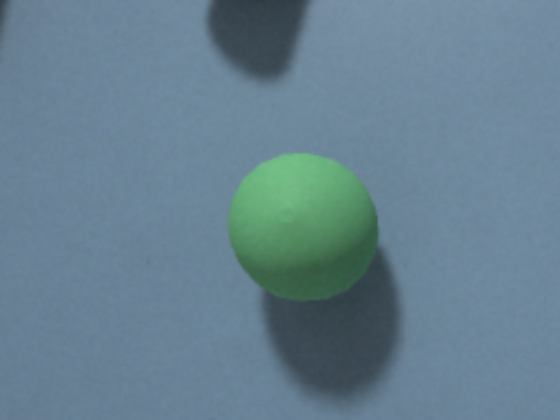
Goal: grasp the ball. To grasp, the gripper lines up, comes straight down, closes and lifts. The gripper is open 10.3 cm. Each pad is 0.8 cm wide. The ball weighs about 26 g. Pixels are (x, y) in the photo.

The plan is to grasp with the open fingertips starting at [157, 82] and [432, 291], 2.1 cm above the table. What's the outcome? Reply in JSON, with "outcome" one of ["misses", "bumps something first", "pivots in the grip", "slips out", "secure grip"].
{"outcome": "secure grip"}
